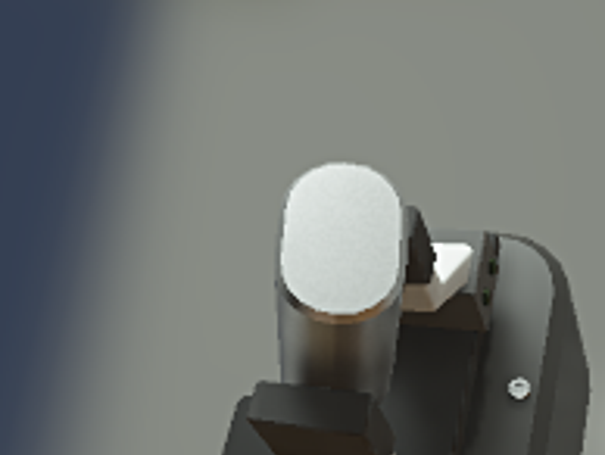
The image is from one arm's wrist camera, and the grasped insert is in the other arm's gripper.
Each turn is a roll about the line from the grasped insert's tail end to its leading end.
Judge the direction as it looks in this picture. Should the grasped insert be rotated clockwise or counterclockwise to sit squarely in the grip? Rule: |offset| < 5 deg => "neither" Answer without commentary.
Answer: clockwise
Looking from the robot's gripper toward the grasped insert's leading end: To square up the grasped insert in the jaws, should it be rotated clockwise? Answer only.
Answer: no
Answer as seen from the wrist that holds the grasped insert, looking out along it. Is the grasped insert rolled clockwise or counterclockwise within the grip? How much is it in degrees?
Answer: clockwise, 10 deg
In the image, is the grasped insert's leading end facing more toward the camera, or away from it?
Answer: toward
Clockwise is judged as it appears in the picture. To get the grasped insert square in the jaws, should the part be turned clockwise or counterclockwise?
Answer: clockwise
